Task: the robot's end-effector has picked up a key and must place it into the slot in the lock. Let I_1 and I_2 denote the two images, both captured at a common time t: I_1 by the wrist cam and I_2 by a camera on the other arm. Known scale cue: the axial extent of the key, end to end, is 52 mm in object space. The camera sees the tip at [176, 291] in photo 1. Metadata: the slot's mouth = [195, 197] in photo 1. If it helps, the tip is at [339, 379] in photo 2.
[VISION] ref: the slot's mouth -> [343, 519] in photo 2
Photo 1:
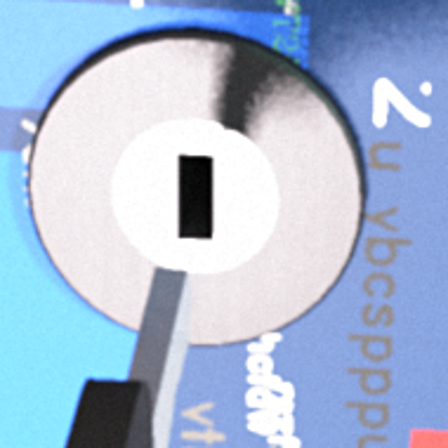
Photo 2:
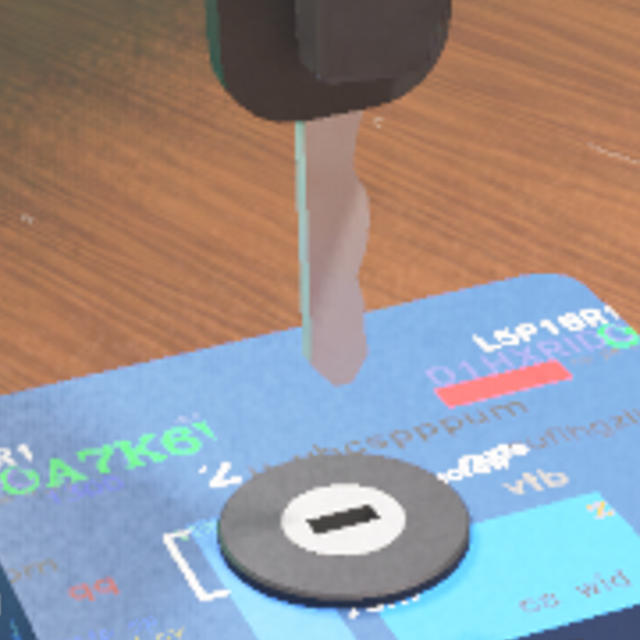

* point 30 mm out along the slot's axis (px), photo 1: [152, 376]
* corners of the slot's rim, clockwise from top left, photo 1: [175, 151], [215, 153], [215, 241], [175, 239]
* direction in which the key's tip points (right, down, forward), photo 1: [0.00, -0.53, 0.85]
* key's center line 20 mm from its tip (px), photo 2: [334, 197]
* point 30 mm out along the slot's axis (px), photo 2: [337, 263]
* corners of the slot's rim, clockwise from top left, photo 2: [304, 520], [370, 503], [382, 519], [316, 536]
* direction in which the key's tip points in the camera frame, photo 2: [0.05, 0.84, 0.53]
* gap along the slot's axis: 16.8 mm
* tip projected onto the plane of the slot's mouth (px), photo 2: [342, 518]
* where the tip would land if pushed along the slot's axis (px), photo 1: [198, 197]
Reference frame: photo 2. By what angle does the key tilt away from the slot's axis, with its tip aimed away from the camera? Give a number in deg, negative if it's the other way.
0
